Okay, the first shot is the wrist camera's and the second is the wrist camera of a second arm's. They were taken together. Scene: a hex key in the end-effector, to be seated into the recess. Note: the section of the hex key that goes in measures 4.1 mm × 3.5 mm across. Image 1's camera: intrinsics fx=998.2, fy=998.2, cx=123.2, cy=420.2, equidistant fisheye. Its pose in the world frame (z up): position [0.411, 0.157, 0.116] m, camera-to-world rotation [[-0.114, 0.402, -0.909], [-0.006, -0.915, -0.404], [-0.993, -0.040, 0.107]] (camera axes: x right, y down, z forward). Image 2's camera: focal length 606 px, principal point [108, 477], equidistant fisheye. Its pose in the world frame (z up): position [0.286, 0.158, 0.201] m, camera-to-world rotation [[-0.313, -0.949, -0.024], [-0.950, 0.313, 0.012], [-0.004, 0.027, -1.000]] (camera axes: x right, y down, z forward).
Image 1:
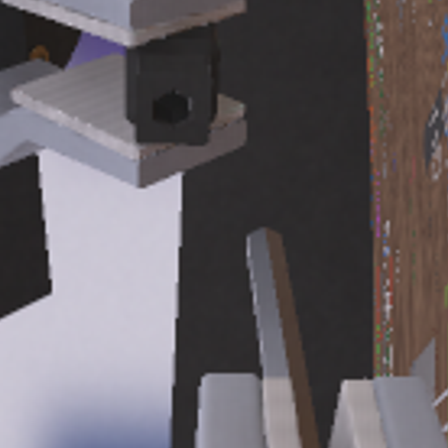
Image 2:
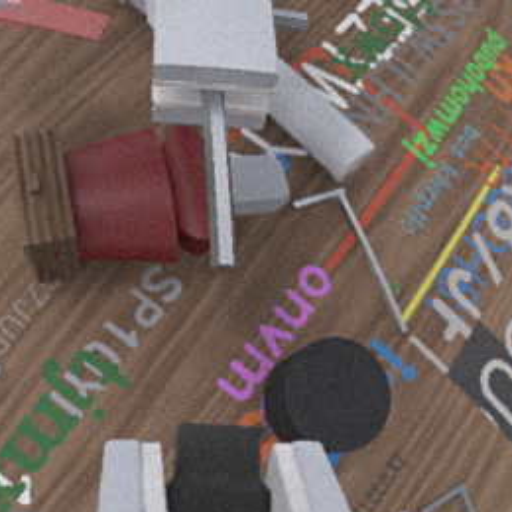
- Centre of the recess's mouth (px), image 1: [173, 110]
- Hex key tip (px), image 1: [263, 241]
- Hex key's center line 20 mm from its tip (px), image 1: [282, 361]
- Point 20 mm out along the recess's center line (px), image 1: [177, 193]
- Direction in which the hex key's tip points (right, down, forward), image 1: [0.02, -0.68, 0.74]
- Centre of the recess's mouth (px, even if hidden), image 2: [216, 430]
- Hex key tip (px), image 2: [224, 270]
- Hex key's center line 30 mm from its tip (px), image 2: [214, 113]
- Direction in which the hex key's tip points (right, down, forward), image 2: [-0.01, 1.00, -0.06]
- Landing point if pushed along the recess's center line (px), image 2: [221, 439]
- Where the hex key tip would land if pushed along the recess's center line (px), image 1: [243, 125]
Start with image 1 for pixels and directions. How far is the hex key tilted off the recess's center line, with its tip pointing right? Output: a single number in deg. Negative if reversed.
0.0
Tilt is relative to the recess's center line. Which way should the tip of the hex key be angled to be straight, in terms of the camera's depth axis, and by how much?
Toward the camera, 2.5°
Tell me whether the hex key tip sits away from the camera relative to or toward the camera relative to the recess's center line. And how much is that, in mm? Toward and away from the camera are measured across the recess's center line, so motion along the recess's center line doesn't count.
Away, 3 mm
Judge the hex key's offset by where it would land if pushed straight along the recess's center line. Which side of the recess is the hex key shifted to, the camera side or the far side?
The far side, 3 mm.
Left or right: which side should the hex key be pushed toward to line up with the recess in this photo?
left
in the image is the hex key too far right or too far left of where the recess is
too far right
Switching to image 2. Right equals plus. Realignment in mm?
-1 mm
